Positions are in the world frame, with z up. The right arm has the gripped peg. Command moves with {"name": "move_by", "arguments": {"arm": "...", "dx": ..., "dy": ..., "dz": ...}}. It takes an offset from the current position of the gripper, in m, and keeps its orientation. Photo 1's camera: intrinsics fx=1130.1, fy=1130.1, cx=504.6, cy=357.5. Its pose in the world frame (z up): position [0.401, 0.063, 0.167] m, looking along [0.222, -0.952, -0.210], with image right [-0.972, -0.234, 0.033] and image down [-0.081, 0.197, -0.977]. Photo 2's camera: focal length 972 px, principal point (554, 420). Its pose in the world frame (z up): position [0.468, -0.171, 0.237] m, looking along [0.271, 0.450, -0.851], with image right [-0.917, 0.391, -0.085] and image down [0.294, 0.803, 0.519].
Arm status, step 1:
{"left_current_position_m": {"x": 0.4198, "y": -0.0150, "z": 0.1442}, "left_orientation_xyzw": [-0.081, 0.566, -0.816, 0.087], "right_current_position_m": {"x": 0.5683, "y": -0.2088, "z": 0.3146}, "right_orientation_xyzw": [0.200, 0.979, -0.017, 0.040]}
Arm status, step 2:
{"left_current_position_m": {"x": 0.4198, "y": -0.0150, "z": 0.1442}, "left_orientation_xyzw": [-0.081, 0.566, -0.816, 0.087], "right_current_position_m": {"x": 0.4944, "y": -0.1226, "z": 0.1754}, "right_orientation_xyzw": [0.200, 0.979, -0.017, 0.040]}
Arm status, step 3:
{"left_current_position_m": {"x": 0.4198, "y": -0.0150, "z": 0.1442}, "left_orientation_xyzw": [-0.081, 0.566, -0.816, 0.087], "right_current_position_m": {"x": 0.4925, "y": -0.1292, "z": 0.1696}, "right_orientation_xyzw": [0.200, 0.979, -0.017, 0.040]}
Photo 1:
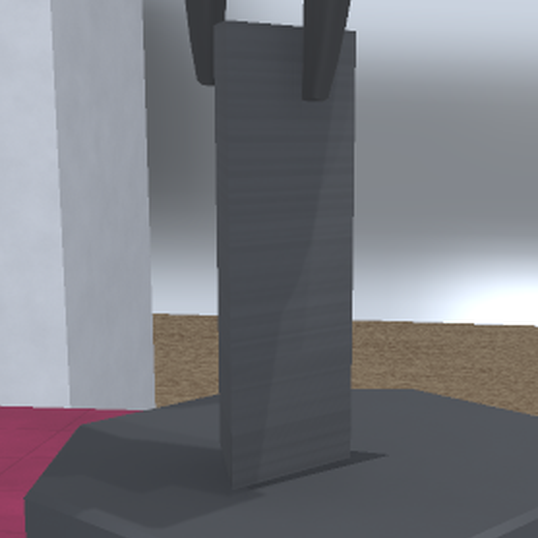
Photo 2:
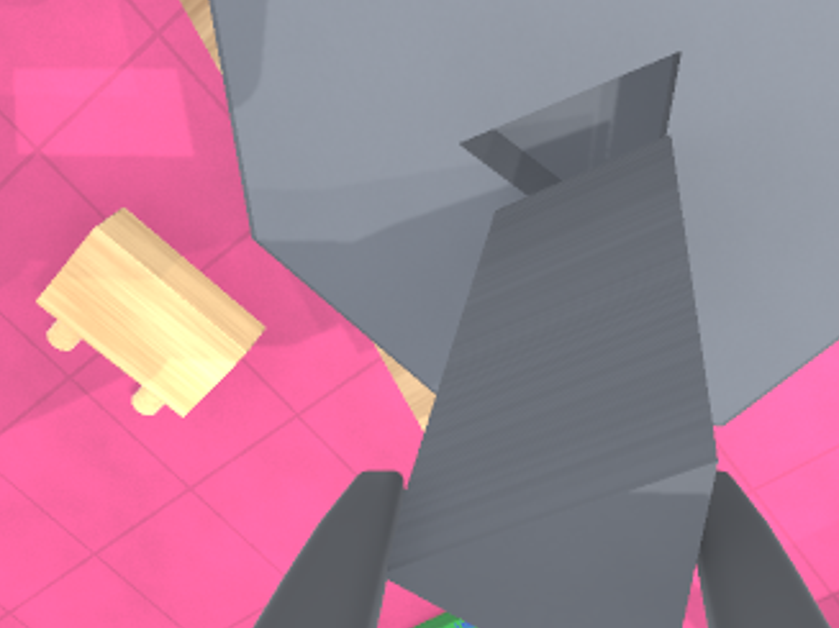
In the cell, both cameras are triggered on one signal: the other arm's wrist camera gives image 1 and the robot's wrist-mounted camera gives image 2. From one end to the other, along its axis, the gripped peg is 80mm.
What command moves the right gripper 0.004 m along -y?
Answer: {"name": "move_by", "arguments": {"arm": "right", "dx": 0.0000, "dy": -0.0040, "dz": 0.0000}}

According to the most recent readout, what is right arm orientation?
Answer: [0.200, 0.979, -0.017, 0.040]
